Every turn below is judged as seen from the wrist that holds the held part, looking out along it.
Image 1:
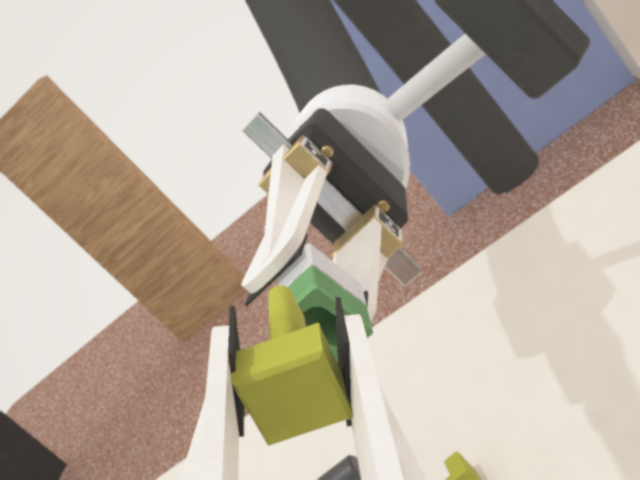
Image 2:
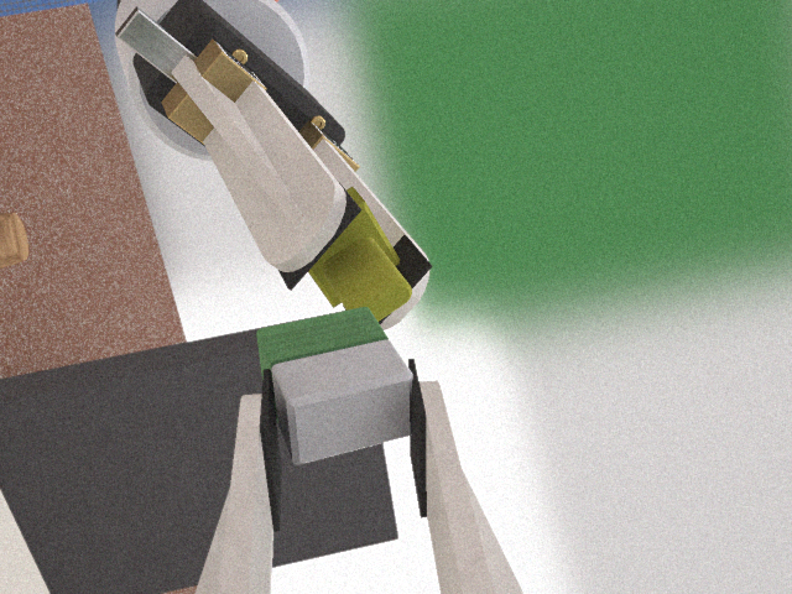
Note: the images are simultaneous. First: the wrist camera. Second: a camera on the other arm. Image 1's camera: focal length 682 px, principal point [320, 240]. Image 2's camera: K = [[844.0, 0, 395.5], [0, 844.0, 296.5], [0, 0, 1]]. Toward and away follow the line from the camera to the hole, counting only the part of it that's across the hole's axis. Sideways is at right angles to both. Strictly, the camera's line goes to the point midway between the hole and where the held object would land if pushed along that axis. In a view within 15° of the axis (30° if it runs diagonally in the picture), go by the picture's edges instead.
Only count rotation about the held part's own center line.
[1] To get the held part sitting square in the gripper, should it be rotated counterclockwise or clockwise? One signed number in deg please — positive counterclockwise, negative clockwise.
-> -18
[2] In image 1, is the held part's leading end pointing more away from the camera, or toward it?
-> Away
